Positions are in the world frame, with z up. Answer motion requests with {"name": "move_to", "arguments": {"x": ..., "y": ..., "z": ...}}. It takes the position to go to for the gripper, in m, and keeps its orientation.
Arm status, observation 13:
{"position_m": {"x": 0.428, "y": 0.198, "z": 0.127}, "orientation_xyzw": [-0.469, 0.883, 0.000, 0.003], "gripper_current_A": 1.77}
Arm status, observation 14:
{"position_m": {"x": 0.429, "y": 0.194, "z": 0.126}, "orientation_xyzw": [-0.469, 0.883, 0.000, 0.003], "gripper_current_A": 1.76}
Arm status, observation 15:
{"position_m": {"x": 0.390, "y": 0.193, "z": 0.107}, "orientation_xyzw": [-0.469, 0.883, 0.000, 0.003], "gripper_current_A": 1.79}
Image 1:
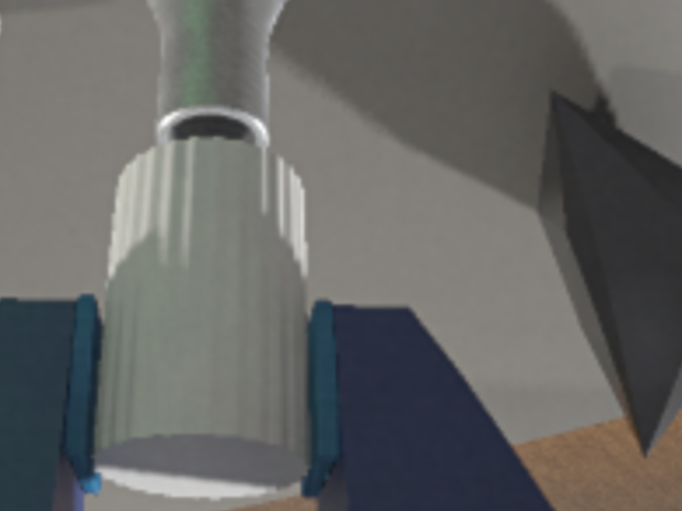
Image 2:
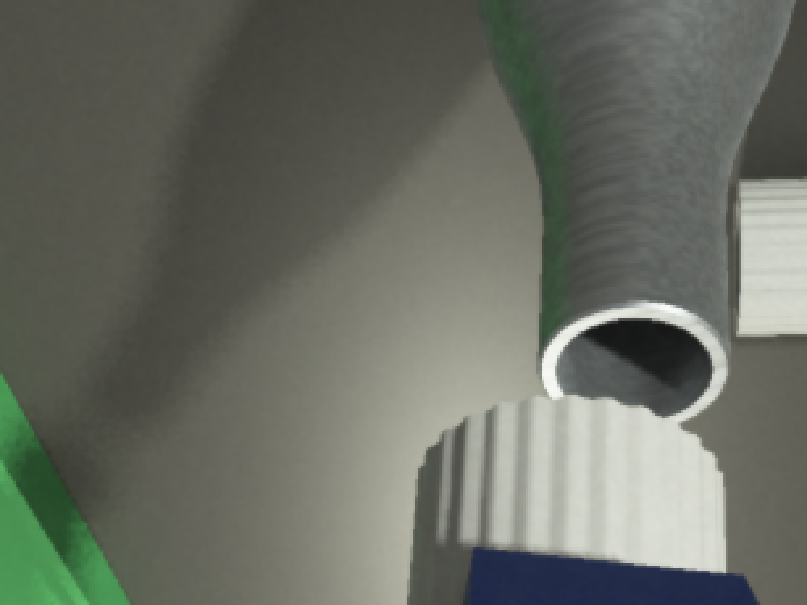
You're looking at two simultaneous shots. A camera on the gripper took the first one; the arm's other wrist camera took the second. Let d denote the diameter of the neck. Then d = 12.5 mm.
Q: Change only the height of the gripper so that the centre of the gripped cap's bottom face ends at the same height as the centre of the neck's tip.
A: {"name": "move_to", "arguments": {"x": 0.390, "y": 0.193, "z": 0.097}}
